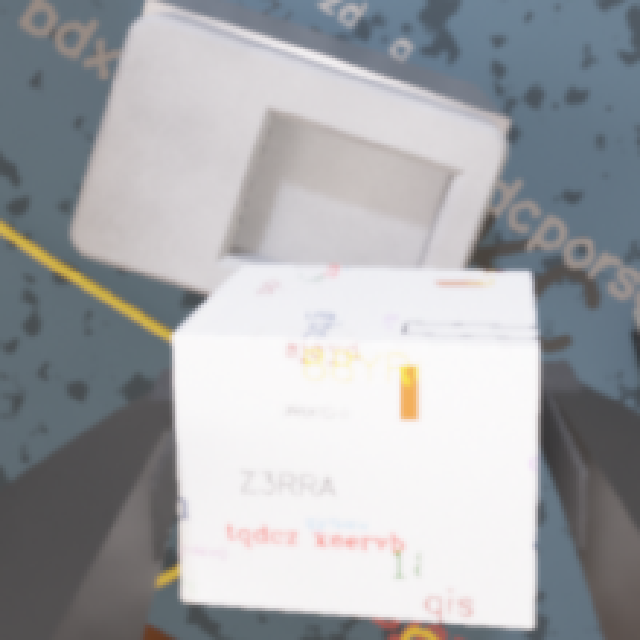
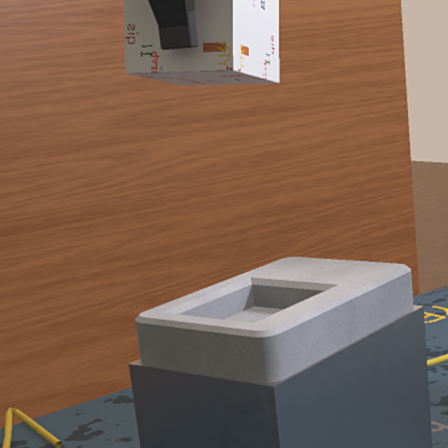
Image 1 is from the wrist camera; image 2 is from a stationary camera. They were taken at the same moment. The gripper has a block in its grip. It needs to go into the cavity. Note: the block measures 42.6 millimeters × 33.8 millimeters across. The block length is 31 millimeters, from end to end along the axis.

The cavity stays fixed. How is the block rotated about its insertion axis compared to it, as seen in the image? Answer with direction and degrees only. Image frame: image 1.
counterclockwise 19 degrees

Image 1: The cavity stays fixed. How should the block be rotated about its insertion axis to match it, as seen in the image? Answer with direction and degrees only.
clockwise 19 degrees

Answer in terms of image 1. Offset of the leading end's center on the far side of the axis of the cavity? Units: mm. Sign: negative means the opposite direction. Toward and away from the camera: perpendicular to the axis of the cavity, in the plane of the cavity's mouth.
4.5

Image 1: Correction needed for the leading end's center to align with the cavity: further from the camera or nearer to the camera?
nearer

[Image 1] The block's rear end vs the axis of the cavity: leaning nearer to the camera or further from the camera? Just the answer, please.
nearer

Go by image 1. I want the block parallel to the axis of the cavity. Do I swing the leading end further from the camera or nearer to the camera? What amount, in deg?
nearer, 3°

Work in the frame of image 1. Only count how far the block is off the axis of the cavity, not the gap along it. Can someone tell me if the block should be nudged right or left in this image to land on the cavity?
It should be nudged left.

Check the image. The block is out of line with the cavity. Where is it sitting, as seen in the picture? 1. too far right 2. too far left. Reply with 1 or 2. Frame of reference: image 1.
1
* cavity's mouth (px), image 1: [340, 218]
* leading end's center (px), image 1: [386, 377]
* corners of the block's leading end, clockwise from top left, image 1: [245, 263], [530, 272], [527, 492], [250, 475]
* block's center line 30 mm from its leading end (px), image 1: [354, 477]
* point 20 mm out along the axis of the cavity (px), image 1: [339, 244]
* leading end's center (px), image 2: [205, 78]
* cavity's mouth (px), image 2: [251, 298]
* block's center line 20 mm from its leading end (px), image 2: [205, 12]
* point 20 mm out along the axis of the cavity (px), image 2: [245, 239]
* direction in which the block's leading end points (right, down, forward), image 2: [0.00, 0.99, 0.12]
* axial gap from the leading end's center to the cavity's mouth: 72.7 mm
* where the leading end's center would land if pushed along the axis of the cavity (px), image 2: [231, 304]
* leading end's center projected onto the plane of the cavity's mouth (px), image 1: [375, 236]

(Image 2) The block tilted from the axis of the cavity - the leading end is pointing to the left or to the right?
left

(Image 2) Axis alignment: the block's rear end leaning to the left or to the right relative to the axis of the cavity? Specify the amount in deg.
right, 6°

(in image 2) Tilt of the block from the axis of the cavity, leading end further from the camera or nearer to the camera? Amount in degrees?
nearer, 8°
